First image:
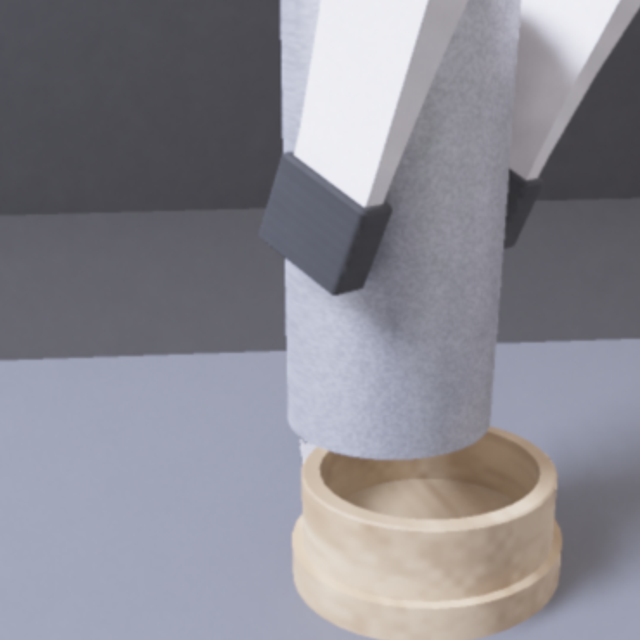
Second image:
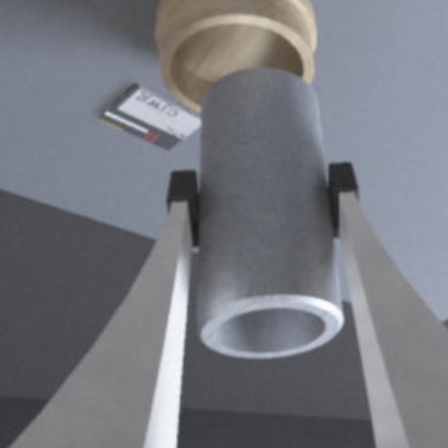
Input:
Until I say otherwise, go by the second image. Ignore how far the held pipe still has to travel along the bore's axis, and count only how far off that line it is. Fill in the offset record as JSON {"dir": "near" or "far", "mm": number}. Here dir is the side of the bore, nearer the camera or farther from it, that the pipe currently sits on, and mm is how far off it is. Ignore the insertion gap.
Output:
{"dir": "far", "mm": 4.8}

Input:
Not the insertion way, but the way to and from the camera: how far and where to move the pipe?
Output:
4.8 mm closer to the camera

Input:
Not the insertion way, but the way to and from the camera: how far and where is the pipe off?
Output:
4.8 mm too far from the camera

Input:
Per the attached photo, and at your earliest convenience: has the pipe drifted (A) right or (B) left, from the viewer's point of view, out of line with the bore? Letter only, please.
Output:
A

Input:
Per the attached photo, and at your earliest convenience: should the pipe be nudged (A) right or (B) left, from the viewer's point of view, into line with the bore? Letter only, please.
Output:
B

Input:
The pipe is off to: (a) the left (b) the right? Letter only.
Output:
b
